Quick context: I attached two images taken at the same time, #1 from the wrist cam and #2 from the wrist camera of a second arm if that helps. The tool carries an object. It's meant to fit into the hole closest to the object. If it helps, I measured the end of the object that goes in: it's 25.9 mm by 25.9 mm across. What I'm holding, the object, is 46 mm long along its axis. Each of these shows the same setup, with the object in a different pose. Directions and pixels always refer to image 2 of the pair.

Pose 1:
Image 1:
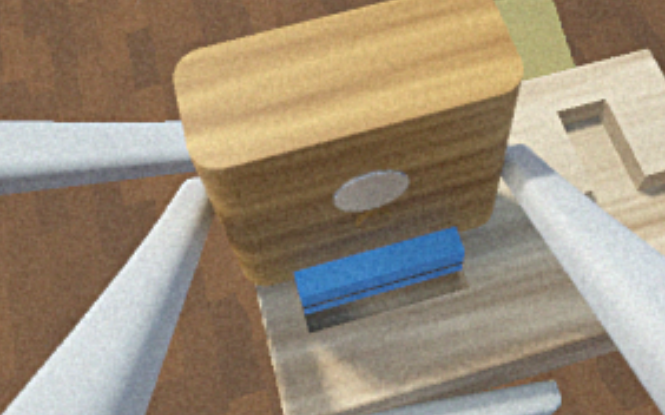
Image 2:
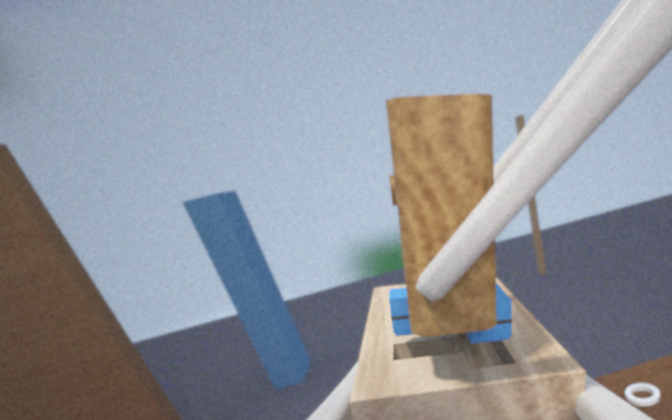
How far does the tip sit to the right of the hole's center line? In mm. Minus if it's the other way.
0.1

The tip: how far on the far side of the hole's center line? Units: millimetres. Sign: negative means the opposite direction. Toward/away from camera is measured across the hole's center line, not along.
-0.6

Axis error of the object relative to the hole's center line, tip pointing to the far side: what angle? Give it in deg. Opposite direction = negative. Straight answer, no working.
1
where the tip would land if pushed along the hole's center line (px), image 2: (448, 346)

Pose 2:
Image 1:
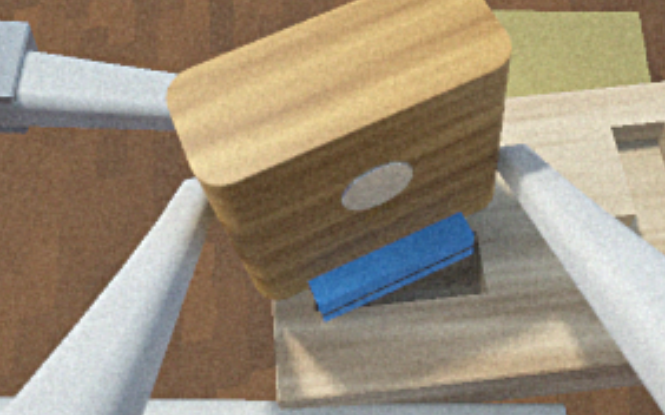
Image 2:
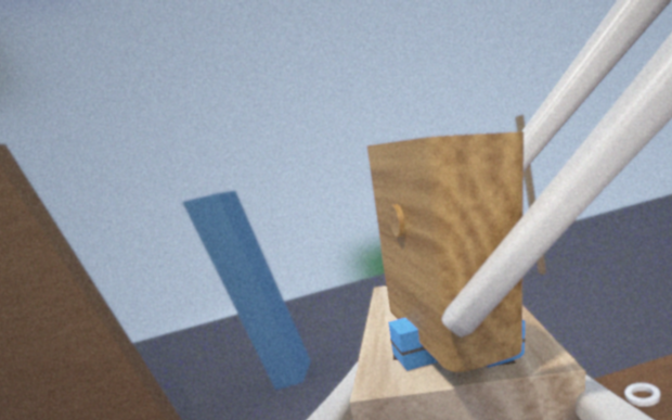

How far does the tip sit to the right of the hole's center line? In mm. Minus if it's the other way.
0.2

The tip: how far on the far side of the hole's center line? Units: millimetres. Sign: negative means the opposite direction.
-4.1

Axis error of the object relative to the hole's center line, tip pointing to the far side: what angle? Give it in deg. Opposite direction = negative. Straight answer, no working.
3
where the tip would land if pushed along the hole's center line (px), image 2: (449, 352)

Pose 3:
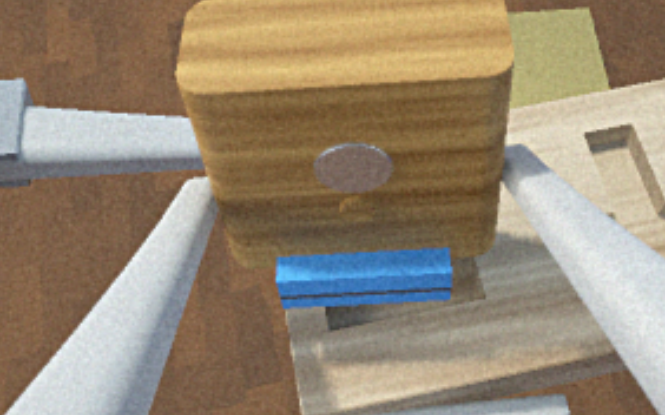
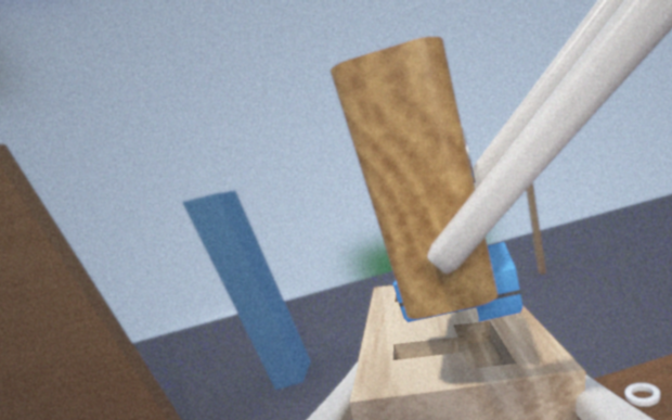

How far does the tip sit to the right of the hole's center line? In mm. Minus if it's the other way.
3.8

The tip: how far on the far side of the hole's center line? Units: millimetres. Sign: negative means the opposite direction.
-4.7

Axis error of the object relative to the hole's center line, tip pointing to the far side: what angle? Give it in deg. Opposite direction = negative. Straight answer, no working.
1
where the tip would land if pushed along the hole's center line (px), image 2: (464, 352)

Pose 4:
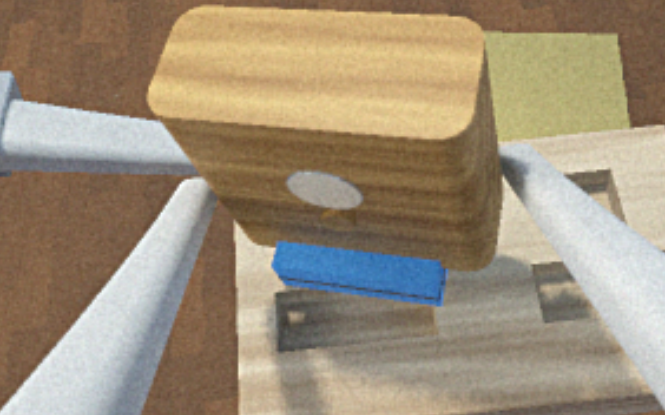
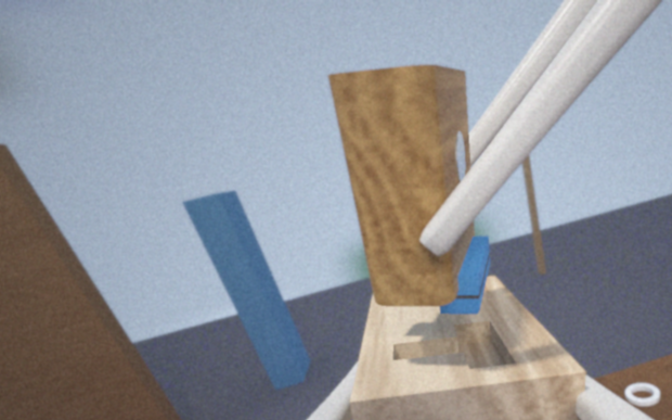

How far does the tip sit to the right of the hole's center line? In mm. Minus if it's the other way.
-2.2

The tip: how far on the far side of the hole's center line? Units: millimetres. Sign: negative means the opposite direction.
5.3

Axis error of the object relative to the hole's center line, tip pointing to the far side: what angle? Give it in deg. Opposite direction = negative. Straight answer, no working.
9
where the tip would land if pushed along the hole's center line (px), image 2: (438, 338)
